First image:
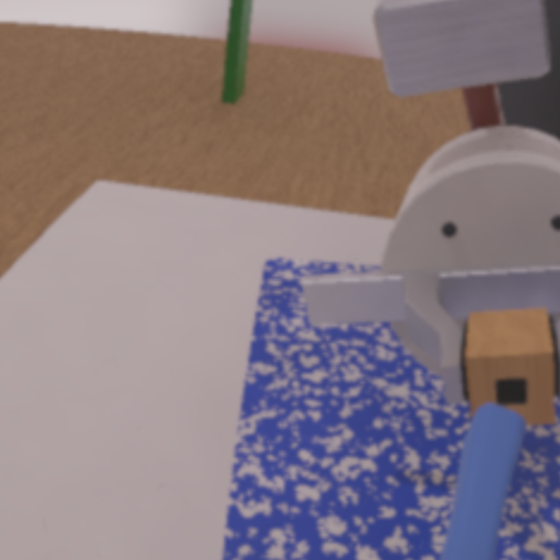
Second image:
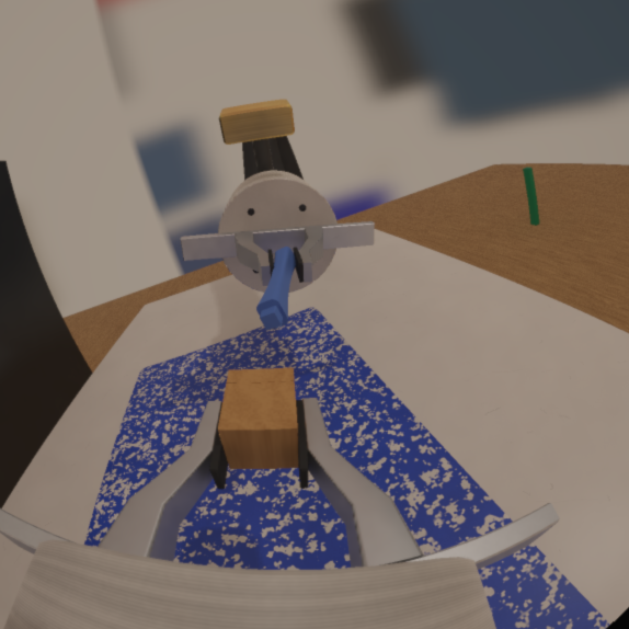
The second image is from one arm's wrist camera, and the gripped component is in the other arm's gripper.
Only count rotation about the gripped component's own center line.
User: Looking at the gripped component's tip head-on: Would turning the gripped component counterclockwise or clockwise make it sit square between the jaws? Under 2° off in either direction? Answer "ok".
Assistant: clockwise
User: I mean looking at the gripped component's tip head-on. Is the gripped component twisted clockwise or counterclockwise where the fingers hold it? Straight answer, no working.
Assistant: counterclockwise
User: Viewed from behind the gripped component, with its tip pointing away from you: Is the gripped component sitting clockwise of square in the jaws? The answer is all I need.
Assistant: yes
